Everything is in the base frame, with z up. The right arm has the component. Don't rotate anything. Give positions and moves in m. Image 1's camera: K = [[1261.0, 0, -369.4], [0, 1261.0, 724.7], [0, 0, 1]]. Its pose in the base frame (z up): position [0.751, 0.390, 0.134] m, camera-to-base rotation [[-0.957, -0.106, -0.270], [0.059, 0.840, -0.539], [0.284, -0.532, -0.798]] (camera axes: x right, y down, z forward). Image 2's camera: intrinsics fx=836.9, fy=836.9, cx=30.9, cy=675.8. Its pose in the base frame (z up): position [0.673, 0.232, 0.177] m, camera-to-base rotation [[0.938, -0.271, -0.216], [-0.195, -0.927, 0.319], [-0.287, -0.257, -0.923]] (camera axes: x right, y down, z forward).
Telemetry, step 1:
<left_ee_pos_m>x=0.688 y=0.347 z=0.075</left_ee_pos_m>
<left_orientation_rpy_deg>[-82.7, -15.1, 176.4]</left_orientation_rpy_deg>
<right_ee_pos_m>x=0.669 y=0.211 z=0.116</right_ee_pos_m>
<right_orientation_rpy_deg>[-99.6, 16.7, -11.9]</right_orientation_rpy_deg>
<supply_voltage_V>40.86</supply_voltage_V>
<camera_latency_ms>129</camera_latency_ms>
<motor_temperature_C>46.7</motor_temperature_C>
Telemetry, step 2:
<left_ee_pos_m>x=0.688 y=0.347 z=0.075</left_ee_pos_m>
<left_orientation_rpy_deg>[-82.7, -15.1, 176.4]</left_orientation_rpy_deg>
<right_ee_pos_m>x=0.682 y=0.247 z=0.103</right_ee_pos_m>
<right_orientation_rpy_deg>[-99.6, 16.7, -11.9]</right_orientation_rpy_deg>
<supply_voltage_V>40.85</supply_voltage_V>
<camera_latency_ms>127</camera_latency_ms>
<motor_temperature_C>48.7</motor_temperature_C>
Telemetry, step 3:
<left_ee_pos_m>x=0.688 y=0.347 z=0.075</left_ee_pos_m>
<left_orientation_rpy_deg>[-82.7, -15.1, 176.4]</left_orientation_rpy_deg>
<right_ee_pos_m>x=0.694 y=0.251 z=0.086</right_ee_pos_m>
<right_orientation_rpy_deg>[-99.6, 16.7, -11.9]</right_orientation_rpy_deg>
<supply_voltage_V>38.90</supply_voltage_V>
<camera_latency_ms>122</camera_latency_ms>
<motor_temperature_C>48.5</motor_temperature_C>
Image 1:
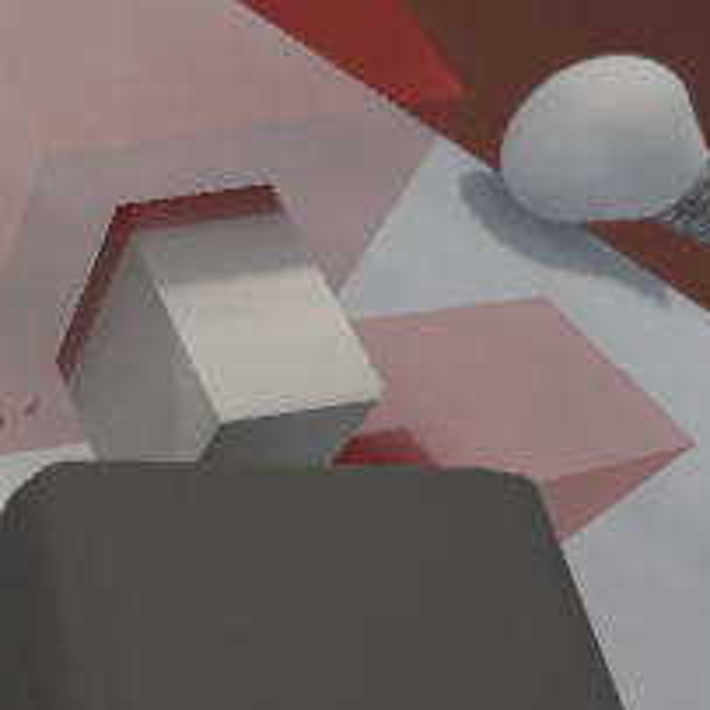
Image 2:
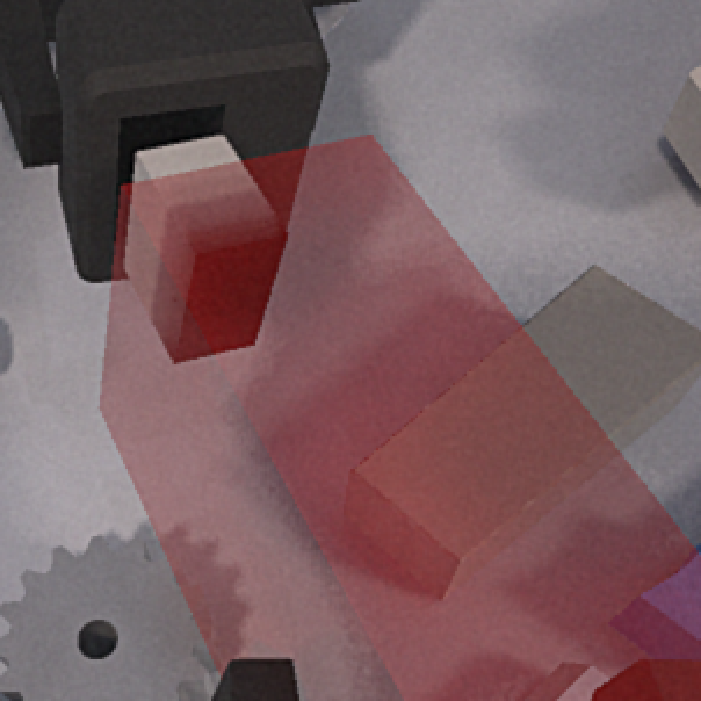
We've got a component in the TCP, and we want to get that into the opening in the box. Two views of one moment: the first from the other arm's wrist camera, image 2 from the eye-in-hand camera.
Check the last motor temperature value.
48.5 C

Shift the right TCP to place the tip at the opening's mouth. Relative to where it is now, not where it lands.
x=0.001 y=0.007 z=-0.003

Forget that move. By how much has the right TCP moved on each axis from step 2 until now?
x=0.012 y=0.004 z=-0.017

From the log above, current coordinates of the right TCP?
x=0.694 y=0.251 z=0.086

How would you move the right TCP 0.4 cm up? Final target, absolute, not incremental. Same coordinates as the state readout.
x=0.694 y=0.251 z=0.090
